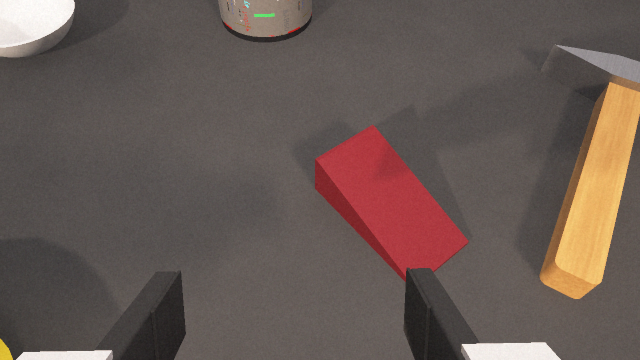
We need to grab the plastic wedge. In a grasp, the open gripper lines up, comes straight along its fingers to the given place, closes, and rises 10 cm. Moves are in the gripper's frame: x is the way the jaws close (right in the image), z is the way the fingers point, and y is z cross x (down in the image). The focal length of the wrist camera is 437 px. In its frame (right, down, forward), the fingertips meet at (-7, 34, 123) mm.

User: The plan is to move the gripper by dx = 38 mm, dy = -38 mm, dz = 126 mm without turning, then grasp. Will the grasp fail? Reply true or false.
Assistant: true

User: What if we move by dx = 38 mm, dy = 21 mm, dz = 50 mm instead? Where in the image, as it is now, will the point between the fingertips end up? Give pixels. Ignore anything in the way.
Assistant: (393, 286)

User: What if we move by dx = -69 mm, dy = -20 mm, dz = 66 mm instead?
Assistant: (131, 180)

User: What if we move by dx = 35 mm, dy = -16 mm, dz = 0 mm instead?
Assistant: (422, 244)

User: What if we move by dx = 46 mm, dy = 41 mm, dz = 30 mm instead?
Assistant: (423, 359)
